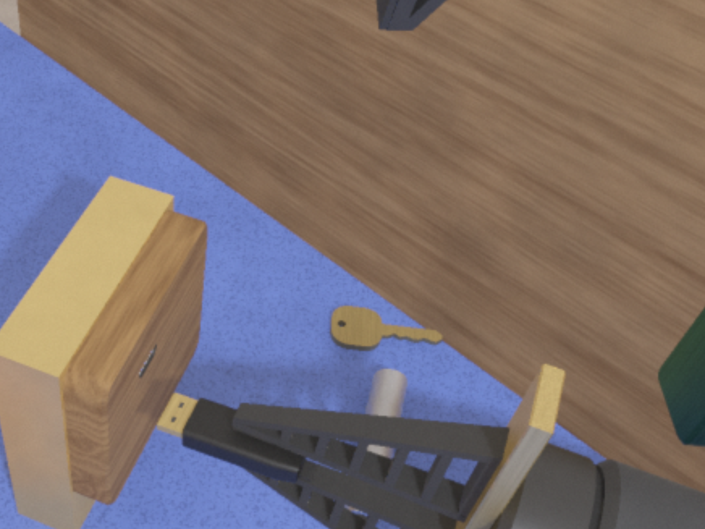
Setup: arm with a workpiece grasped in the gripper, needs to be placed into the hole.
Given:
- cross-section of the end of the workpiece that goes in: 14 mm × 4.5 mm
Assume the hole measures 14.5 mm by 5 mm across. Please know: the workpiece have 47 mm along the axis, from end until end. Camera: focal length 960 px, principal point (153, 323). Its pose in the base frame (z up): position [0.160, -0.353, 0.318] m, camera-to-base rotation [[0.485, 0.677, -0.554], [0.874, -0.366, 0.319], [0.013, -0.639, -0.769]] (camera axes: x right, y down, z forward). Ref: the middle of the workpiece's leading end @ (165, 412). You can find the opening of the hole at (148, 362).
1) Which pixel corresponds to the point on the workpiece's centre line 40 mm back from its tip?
(282, 453)

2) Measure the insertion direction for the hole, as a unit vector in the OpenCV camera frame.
[-0.91, -0.32, 0.25]

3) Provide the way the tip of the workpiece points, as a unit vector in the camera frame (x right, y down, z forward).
[-0.91, -0.29, 0.29]

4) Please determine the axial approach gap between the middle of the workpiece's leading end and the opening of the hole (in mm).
16.4 mm

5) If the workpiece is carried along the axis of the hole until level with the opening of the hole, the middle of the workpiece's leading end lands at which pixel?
(119, 394)

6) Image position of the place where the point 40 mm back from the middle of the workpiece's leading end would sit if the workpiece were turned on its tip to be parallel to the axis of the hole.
(282, 456)

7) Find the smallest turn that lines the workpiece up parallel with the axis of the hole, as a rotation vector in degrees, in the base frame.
[-2, 2, 0]

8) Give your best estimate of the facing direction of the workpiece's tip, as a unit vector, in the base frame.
[-0.80, -0.60, -0.05]

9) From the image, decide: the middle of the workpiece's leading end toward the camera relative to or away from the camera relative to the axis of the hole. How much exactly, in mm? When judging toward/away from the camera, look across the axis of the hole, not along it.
Unclear from this view: somewhere between 28.0 mm toward and 18.0 mm toward. A closer look or another angle would help.

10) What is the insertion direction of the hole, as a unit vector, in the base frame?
[-0.80, -0.60, 0.00]

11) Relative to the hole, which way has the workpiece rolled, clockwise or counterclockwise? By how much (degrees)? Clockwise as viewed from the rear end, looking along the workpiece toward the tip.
Clockwise, 1 degree

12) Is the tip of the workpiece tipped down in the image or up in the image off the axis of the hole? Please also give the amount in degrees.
Down, 1 degree
